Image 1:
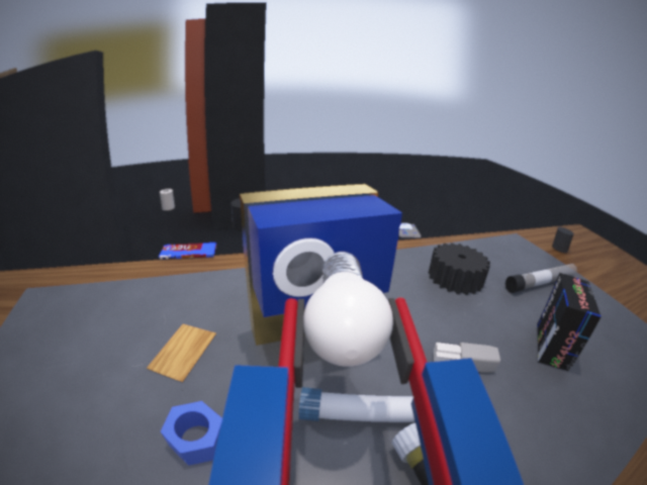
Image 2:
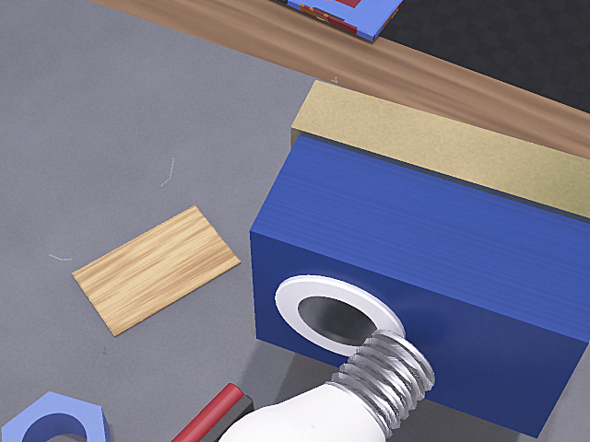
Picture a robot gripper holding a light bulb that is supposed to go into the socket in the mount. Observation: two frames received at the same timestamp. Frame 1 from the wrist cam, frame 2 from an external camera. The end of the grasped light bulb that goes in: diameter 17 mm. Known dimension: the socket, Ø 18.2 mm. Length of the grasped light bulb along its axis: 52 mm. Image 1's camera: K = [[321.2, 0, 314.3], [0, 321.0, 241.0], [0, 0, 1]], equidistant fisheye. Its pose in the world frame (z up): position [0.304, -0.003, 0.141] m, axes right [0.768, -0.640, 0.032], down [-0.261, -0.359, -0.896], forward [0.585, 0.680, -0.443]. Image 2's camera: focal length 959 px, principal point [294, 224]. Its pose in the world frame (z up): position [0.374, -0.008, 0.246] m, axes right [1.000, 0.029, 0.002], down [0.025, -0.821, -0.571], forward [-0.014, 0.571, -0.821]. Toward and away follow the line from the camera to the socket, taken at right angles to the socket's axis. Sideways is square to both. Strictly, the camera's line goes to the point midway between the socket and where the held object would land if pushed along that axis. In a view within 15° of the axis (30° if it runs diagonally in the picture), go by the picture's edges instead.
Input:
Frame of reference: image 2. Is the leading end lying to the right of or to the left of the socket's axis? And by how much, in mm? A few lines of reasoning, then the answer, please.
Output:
Leading end at [404, 357], socket at [337, 321]
Gap along the axis ≈ 2.8 mm
Pushed straight in, it lands at [408, 346]
Its miss has a component of 74.7 px right
Scale that way ≈ 4.8 px/mm
Offset = 74.7 / 4.8 = 15.6 mm
=> 15.6 mm right

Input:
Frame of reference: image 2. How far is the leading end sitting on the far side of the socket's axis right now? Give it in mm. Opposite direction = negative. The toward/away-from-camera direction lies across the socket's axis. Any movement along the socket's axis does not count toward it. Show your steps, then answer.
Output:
Image 2: leading end at [404, 357], socket at [337, 321]
Image 1: leading end at [341, 267], socket at [305, 269]
Let g be the gap along the axis, d the offset away from image 2's camera, and s the offset to the right in image 2
s ≈ 15.6 mm
In image 2 it looks 1.3 mm out along the axis: 0.88 g + 0.47 d - 0.02 s = 1.3
In image 1 it looks 13.9 mm across the axis (right is positive): -0.57 d + 0.82 s = 13.9
Solving: g = 2.9 mm, d = -1.9 mm
=> -1.9

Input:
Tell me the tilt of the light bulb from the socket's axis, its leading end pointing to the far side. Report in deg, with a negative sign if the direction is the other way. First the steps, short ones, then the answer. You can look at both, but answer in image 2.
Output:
If it were straight, the light bulb would be seen about 63° from end-on
It's seen about 67° from end-on
Its back end leans 67 - 63 = 4° to the far side, so its leading end points to the near side
=> -4
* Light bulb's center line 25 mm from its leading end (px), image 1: [345, 302]
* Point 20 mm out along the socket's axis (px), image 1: [322, 295]
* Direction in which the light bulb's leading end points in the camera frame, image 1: [0.00, -0.46, 0.89]
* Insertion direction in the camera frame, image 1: [-0.34, -0.43, 0.84]
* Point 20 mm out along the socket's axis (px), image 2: [303, 403]
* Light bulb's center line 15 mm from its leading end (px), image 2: [358, 408]
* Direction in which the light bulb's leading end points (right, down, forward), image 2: [0.66, -0.63, 0.41]
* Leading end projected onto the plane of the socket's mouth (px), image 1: [338, 264]

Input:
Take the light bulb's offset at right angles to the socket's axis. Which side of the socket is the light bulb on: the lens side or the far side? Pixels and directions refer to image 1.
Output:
the far side

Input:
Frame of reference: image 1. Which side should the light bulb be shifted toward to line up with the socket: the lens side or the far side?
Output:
the lens side
